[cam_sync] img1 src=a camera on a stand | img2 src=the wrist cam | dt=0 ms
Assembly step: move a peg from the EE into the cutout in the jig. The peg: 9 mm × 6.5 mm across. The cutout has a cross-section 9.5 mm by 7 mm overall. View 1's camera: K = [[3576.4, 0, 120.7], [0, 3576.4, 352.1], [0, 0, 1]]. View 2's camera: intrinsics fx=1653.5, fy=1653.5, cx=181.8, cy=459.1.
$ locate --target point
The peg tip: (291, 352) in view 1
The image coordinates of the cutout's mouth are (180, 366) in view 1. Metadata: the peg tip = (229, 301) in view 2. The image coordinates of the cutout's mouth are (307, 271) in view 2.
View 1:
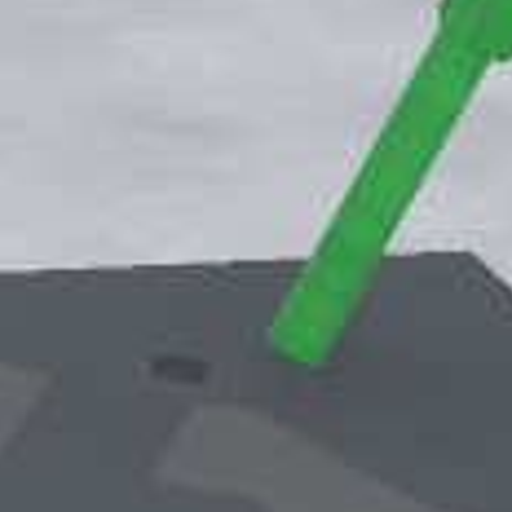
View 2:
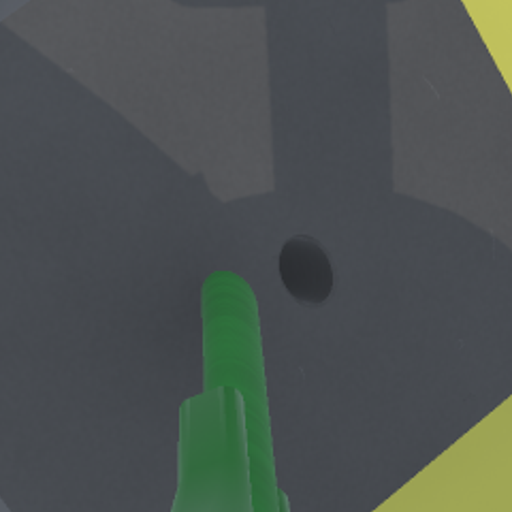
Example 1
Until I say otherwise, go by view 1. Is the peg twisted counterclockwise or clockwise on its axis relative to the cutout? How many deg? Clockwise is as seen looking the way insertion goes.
3 degrees clockwise
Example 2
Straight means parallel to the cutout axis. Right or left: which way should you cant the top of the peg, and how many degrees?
Left, 24 degrees
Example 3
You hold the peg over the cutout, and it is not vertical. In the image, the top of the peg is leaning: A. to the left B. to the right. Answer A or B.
B
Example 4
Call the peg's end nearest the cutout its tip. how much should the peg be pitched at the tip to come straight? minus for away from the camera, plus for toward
-12°
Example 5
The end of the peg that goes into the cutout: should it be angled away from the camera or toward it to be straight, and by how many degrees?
Away from the camera, 12°
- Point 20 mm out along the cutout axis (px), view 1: (192, 203)
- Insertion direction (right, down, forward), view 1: [-0.06, 0.93, 0.37]
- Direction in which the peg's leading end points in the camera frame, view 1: [-0.48, 0.86, 0.16]
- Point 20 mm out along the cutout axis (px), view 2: (380, 283)
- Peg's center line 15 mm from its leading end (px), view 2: (232, 348)
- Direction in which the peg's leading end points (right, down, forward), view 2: [0.00, -0.46, 0.89]
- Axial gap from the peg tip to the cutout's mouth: 2.8 mm
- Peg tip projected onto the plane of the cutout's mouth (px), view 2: (221, 299)
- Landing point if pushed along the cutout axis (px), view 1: (289, 374)
